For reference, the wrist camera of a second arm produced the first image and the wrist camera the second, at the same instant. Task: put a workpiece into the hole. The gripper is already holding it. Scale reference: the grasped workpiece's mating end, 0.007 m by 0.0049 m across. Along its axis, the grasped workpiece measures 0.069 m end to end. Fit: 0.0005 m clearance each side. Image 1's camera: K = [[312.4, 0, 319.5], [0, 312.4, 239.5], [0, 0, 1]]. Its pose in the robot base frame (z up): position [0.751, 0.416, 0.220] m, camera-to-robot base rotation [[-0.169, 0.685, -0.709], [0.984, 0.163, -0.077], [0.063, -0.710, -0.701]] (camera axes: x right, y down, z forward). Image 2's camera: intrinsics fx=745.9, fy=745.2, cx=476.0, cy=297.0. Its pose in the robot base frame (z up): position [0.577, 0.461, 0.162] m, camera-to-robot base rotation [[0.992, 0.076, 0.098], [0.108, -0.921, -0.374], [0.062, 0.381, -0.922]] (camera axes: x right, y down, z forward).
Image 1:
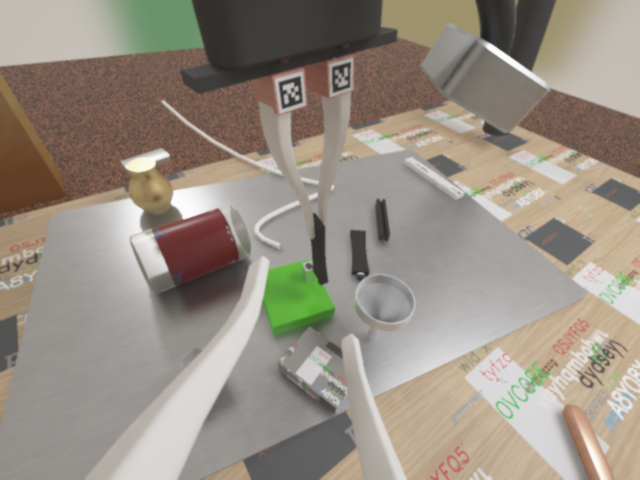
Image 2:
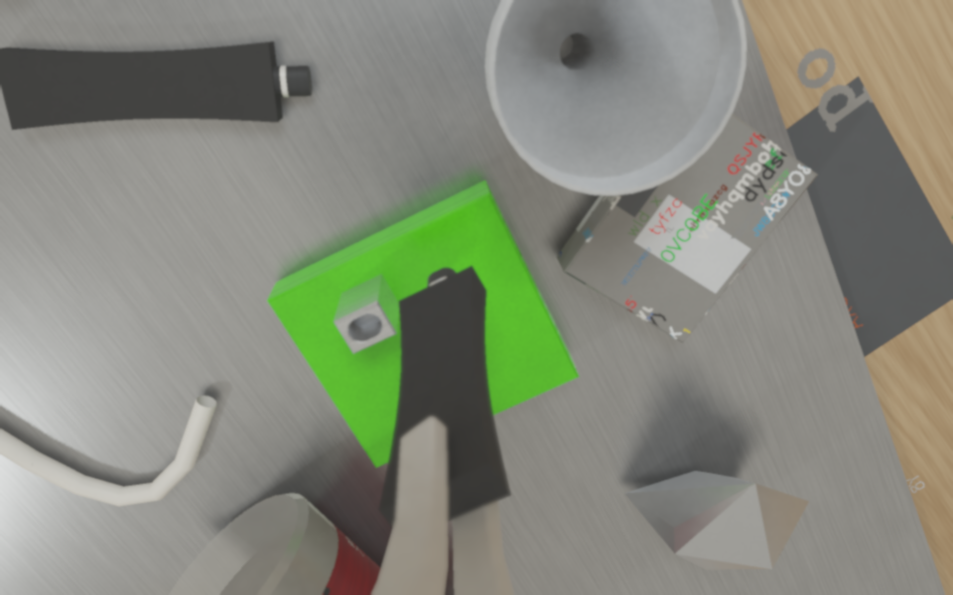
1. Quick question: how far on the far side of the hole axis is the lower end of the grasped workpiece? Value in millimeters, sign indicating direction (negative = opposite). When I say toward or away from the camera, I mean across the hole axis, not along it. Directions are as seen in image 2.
-14

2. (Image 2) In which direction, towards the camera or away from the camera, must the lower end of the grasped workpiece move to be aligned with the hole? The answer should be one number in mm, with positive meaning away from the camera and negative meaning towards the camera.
14

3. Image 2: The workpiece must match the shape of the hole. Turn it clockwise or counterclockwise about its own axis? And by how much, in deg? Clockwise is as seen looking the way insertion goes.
2° clockwise

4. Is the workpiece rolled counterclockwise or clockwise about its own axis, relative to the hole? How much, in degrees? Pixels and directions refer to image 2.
2° counterclockwise

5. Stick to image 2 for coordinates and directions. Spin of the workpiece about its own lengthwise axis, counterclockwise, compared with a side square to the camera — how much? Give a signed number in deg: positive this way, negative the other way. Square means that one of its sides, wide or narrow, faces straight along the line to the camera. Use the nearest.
28

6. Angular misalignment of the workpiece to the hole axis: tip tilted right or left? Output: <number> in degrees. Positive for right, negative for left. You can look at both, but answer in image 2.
0

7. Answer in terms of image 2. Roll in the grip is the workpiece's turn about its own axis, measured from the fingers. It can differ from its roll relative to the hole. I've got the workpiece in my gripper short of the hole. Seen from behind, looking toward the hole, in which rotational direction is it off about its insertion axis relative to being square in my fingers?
Clockwise

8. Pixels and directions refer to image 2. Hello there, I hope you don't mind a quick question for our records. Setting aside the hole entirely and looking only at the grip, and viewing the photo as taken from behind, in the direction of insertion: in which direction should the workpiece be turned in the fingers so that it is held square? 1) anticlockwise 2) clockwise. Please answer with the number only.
1

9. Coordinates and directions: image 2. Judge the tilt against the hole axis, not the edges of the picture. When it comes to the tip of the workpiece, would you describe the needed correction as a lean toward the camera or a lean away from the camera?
Away

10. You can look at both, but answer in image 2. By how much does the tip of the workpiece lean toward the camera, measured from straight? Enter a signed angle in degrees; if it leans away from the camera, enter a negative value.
7°

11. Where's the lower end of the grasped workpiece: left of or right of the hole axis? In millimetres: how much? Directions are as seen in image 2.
16 mm right

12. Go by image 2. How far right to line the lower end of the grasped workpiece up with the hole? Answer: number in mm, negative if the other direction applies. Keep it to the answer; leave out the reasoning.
-16
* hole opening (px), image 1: [308, 265]
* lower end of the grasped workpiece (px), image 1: [320, 282]
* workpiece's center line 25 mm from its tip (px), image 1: [319, 262]
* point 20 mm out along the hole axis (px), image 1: [309, 250]
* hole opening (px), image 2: [365, 328]
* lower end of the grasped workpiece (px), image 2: [442, 278]
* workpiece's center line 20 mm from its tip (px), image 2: [442, 325]
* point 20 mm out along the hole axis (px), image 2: [357, 369]
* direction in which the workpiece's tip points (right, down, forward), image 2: [-0.04, -0.49, 0.87]
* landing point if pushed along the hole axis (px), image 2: [442, 277]
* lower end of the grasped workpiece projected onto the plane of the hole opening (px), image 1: [320, 282]
